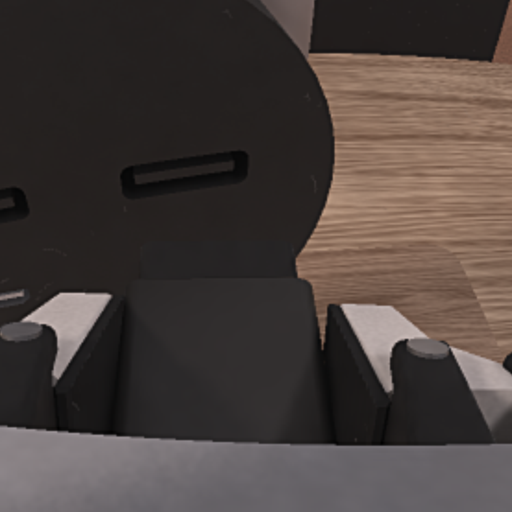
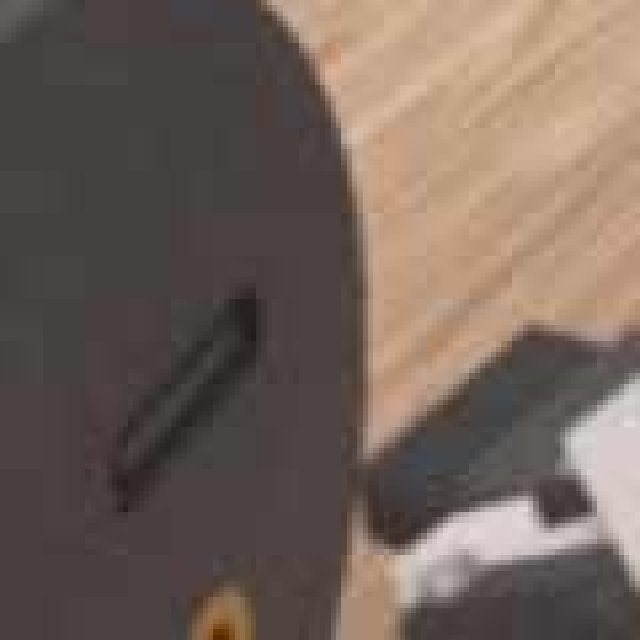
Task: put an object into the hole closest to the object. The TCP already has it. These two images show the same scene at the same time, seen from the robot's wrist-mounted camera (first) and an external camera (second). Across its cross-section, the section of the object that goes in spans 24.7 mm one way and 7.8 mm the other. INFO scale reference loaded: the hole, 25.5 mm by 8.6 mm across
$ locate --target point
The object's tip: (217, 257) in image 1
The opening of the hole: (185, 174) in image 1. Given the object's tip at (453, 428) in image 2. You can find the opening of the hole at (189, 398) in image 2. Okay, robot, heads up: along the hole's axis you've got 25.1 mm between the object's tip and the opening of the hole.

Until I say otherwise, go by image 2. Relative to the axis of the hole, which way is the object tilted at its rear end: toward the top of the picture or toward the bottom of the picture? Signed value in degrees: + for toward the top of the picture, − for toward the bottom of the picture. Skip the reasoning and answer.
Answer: -5.6

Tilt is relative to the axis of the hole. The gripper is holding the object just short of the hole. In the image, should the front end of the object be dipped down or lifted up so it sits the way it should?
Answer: down

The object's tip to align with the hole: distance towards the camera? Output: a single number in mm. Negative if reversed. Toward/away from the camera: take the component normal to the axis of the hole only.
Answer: -1.4

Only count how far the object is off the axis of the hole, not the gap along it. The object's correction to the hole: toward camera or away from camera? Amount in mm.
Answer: Away from camera, 1.4 mm.

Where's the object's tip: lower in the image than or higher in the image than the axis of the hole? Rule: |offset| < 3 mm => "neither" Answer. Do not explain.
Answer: neither

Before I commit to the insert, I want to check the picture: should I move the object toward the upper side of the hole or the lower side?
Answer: Move it toward the lower side in the picture.

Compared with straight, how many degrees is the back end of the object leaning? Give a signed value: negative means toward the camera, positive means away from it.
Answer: -11.5°

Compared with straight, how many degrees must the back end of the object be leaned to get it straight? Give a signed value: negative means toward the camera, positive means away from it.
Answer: +11.5°

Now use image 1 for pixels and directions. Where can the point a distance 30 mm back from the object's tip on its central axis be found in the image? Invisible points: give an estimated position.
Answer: (222, 416)

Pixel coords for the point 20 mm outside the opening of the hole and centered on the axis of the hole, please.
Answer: (208, 245)

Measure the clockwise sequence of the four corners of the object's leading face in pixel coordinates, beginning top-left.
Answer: (140, 240), (294, 239), (289, 273), (144, 274)

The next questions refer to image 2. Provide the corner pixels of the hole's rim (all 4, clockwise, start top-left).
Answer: (256, 274), (264, 356), (117, 529), (107, 443)

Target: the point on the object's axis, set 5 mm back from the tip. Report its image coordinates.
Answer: (500, 445)

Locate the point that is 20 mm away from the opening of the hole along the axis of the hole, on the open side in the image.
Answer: (399, 442)

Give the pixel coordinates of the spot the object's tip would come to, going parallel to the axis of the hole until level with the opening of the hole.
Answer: (188, 373)

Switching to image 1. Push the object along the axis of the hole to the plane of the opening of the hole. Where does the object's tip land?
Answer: (186, 165)
